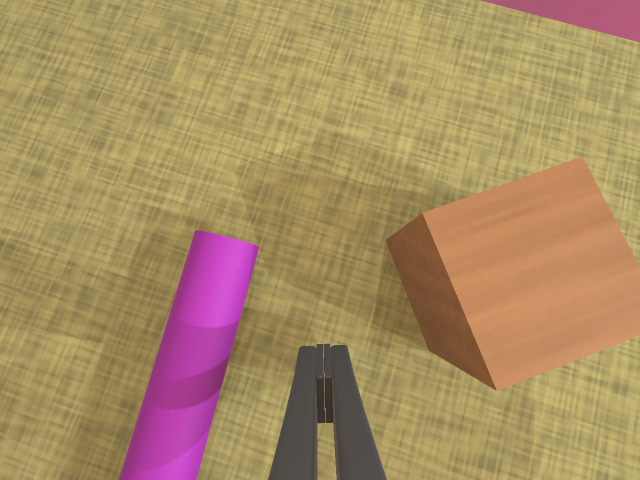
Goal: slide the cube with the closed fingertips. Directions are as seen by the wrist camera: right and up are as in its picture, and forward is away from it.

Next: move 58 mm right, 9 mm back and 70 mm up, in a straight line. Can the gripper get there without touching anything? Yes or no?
No

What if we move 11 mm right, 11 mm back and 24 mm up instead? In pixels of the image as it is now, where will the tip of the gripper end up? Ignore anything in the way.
[356, 308]

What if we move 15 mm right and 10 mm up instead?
[363, 336]
